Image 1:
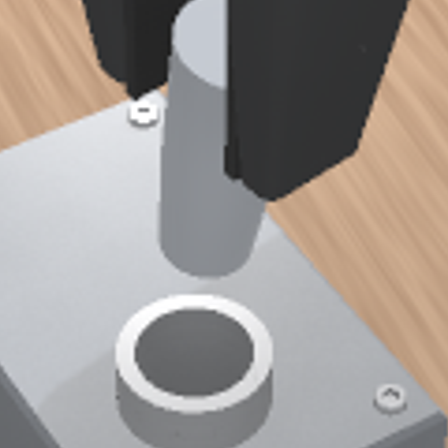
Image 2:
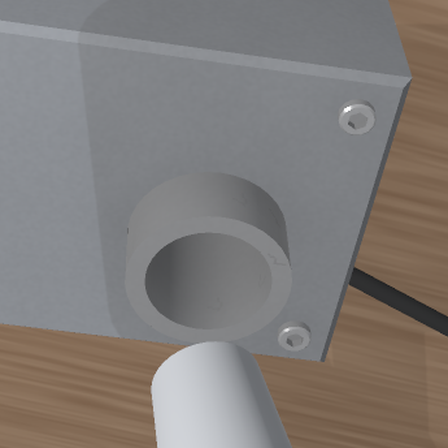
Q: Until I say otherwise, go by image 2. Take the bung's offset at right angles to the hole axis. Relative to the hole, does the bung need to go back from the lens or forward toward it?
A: Back from the lens, 2.5 mm.

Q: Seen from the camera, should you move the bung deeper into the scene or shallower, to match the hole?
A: Deeper

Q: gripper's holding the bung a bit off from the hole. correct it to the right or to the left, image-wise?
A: to the right

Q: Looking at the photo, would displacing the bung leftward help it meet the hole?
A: No

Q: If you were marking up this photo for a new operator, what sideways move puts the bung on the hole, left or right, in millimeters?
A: Right, 0.6 mm

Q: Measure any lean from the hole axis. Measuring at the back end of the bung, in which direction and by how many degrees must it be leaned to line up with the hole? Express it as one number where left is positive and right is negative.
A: +9.8°
